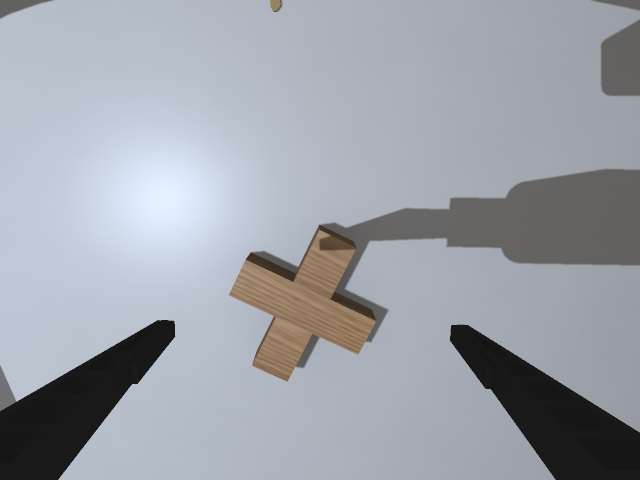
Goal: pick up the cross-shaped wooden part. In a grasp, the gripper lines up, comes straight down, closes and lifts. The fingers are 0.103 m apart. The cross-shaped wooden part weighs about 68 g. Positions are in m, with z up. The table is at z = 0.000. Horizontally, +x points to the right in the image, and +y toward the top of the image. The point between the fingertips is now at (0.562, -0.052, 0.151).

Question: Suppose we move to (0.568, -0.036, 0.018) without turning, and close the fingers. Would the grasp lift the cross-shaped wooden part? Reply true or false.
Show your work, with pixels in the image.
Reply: Open fingertips: (245, 228) and (399, 231)
Their height above the table: 0.018 m
Way in: clear.
The fingers overlap it by 0.005 m from their tips.
They only catch its edge, so the first finger pushes it aside.
Answer: false

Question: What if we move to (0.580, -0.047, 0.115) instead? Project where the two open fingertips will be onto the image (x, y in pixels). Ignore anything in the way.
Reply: (238, 287) and (464, 290)

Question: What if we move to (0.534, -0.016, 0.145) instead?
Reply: (96, 229) and (373, 234)
